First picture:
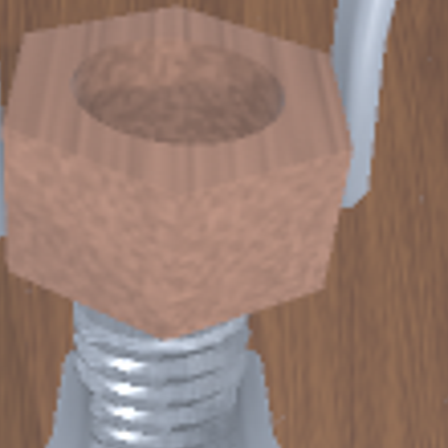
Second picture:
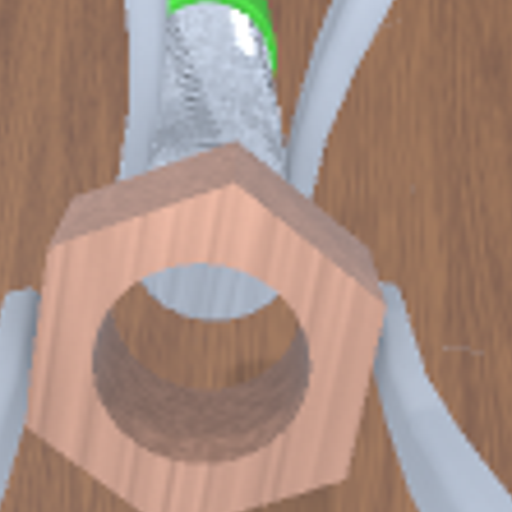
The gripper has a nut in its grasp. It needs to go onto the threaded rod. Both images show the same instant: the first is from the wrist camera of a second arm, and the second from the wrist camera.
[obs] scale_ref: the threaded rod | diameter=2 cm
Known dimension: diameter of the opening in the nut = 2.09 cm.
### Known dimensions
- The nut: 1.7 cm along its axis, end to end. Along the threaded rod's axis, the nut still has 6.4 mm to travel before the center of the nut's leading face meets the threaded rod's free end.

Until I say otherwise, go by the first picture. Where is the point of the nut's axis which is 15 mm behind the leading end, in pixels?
(177, 105)
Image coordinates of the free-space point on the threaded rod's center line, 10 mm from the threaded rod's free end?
(160, 212)
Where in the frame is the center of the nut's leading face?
(166, 228)
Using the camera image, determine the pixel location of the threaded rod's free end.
(160, 294)
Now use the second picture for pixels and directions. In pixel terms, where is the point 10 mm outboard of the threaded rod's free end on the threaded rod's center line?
(217, 294)
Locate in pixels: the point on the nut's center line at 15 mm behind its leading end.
(202, 358)
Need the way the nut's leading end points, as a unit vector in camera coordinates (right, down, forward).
[0.03, -0.29, 0.96]
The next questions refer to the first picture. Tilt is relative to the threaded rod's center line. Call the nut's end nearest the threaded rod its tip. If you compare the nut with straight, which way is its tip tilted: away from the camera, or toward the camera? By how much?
Away from the camera, 8.4 degrees
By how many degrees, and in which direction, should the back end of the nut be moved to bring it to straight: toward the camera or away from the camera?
8.4°, away from the camera
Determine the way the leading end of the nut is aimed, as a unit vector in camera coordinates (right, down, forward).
[-0.07, 0.75, 0.66]
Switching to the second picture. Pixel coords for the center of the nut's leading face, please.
(207, 302)
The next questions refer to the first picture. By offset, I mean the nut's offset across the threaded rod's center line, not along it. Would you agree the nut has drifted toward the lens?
No
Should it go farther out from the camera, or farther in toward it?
Farther in toward the camera, 3.2 mm.
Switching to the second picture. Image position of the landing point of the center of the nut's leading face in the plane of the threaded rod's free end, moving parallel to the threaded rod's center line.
(206, 273)
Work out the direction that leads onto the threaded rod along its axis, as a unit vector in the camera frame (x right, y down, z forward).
[-0.02, -0.44, 0.90]
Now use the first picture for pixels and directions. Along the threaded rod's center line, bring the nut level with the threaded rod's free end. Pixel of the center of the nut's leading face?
(165, 280)
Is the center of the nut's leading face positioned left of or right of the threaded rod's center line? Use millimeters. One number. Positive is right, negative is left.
0.5
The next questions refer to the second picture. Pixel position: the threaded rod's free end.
(215, 249)
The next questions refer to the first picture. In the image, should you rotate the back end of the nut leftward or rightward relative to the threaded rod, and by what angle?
Leftward, 4.1°
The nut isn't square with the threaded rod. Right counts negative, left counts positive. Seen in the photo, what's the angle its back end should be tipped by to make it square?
4.1°
